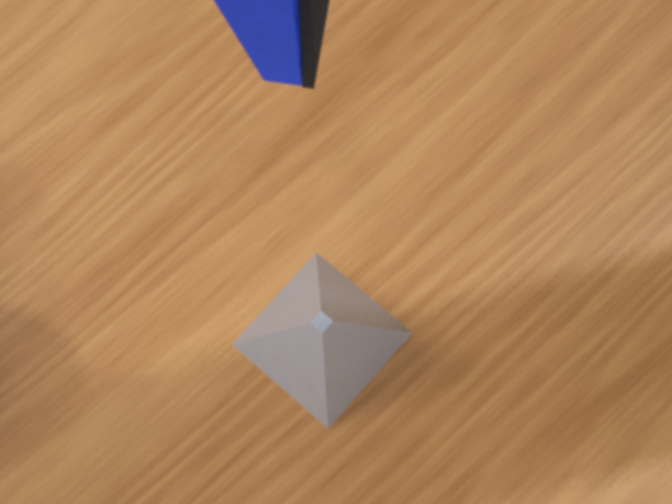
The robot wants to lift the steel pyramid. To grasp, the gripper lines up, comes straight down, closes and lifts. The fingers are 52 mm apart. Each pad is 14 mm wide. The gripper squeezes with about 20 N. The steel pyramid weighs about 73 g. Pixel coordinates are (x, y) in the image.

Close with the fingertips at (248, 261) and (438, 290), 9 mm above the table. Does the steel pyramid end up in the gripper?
No.
